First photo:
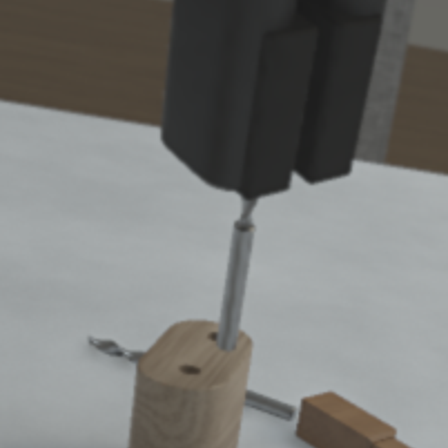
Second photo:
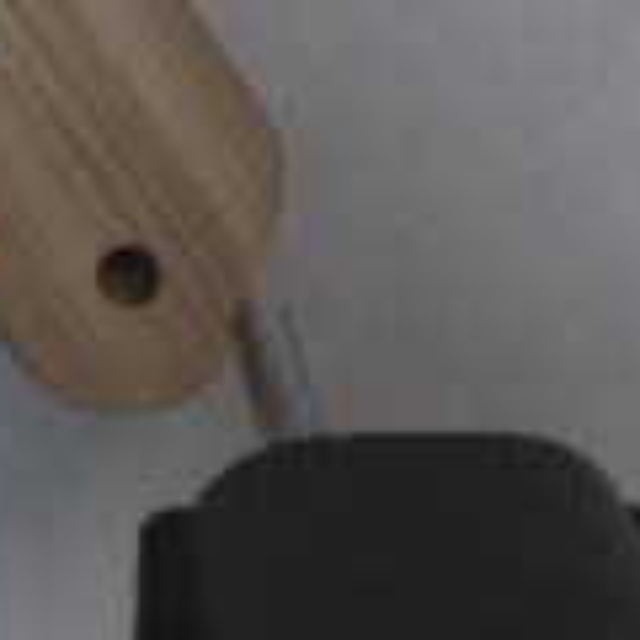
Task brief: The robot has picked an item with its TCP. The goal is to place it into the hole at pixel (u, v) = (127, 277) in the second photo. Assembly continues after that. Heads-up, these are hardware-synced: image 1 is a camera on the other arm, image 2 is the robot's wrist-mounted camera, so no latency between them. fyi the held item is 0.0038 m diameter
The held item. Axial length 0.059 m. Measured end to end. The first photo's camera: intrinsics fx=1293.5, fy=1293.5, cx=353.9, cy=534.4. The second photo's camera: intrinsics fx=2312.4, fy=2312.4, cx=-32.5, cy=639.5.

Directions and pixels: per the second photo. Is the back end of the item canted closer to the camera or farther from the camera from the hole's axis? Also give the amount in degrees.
5.7° farther
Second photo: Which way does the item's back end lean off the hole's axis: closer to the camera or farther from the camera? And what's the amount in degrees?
5.7° farther
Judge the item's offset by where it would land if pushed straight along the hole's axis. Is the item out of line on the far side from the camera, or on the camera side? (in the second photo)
On the camera side, 3.0 mm.
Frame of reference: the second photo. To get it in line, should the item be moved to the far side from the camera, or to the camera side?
To the far side from the camera, 3.0 mm.
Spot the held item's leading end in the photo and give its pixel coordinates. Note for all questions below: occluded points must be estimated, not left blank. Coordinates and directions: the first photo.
(226, 346)
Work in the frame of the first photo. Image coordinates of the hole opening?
(189, 369)
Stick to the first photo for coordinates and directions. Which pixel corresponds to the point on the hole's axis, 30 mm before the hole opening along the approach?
(208, 219)
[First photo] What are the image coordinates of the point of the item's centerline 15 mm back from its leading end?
(236, 279)
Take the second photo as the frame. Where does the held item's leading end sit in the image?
(260, 321)
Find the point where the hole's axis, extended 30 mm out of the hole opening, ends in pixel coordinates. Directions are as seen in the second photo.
(58, 425)
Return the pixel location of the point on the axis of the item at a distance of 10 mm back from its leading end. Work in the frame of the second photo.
(281, 397)
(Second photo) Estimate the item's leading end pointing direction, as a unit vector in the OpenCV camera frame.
[-0.01, -0.56, 0.83]
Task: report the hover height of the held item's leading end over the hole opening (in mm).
8.9
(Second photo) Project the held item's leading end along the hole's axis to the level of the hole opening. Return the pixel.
(271, 282)
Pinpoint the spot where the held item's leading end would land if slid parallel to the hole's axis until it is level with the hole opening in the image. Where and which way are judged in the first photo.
(219, 389)
